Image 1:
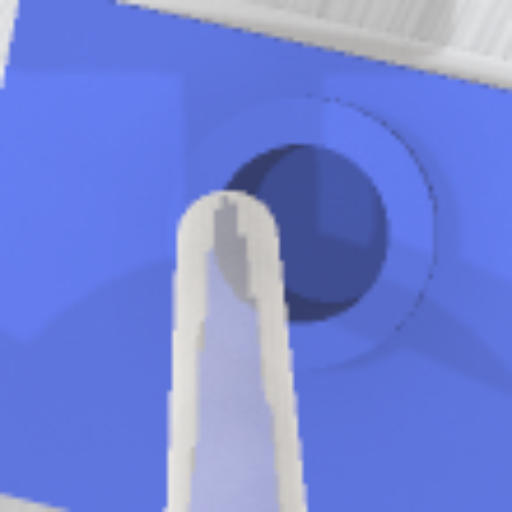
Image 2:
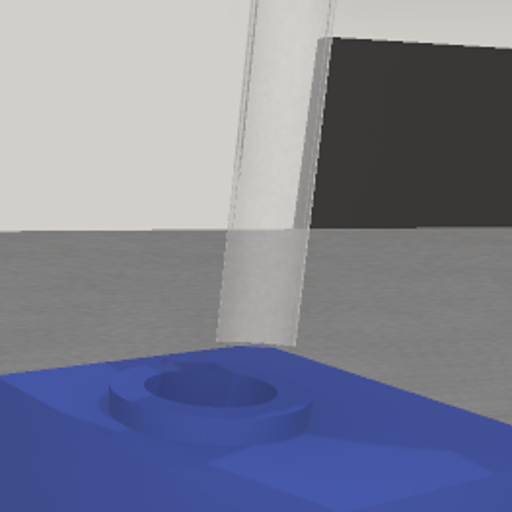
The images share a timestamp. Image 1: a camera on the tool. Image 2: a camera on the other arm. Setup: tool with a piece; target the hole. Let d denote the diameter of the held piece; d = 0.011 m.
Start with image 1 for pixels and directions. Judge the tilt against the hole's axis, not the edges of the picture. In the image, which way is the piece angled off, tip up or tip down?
Tip up

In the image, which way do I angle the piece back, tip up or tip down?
Tip down

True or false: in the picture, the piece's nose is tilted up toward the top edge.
True

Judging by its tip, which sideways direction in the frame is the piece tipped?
Left

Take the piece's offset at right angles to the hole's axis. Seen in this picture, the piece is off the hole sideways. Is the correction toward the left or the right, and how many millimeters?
Toward the right, 7.0 mm

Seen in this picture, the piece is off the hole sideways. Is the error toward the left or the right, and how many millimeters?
Toward the left, 7.0 mm

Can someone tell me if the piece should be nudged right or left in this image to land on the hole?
It should be nudged right.
